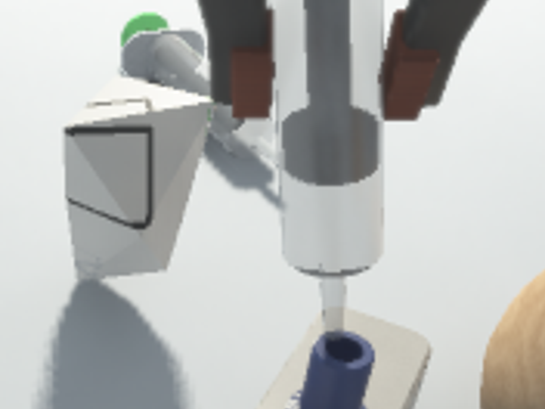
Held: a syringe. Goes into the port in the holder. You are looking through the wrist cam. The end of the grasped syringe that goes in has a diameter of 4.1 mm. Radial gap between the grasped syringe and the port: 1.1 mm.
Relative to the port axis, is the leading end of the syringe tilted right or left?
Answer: Right
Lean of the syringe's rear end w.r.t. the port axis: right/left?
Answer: Left
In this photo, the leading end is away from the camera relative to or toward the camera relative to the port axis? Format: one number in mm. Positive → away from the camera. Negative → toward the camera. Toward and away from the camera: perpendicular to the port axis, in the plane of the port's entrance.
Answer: 2.6
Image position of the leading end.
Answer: [333, 333]
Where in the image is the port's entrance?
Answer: [344, 348]
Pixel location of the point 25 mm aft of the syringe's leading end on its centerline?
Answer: [331, 199]
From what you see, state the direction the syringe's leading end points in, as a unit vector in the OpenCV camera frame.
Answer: [0.06, 0.89, 0.45]
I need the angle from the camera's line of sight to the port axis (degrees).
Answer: 51
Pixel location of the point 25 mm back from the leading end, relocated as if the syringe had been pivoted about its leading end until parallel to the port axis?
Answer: [363, 200]
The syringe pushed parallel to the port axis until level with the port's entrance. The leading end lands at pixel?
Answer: [332, 335]
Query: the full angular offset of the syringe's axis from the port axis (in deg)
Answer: 11
